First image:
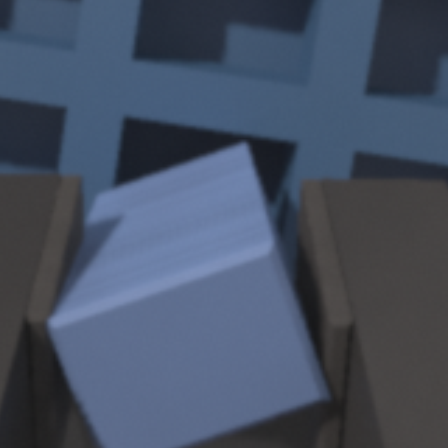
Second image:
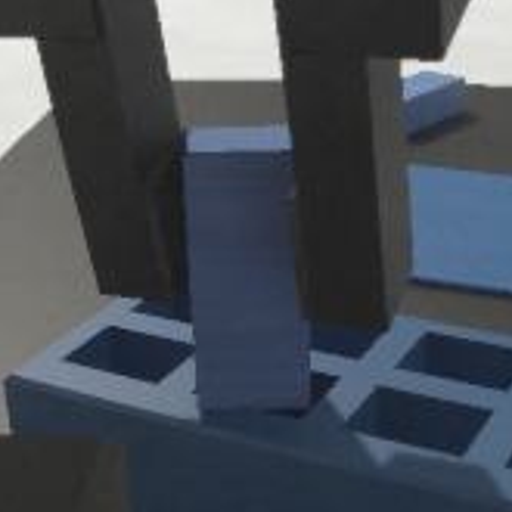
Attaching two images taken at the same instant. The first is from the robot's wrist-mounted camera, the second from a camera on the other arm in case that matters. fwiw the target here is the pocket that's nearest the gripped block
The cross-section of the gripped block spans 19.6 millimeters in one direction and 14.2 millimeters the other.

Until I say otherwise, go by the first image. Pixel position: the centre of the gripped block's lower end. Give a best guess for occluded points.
x=191, y=219

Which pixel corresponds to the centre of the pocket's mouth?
x=200, y=194

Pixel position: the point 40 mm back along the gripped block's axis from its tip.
x=189, y=332

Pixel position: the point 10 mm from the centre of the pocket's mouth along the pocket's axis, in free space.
x=201, y=213

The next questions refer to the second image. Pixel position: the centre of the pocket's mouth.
x=267, y=384

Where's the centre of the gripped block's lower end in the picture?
x=254, y=391

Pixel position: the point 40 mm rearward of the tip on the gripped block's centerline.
x=246, y=179

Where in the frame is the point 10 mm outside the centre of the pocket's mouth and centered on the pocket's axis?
x=265, y=335

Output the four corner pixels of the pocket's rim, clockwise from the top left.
x=190, y=392, x=236, y=353, x=342, y=376, x=301, y=419

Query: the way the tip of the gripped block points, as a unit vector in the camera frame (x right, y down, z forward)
[0.00, 0.89, 0.45]

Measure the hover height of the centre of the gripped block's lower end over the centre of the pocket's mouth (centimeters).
0.01 cm

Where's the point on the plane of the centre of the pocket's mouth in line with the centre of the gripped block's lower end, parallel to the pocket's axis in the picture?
x=254, y=392

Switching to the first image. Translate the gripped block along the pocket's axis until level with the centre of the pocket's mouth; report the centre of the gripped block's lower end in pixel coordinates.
x=191, y=219

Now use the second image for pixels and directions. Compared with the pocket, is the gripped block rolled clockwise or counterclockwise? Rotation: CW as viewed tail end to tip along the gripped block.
counterclockwise

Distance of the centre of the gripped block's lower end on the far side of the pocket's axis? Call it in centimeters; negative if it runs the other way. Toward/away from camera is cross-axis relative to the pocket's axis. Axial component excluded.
-0.26

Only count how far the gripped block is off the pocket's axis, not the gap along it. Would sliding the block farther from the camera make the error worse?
No

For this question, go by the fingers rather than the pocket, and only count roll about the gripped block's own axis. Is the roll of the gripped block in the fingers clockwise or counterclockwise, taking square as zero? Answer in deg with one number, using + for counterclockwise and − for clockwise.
20.6
